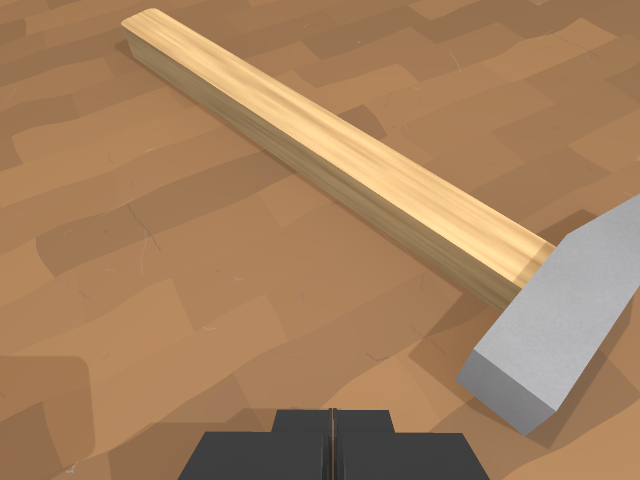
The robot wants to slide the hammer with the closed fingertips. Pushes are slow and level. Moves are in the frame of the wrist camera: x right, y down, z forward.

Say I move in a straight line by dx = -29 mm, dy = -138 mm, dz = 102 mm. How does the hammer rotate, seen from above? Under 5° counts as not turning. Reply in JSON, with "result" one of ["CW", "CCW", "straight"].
{"result": "CW"}
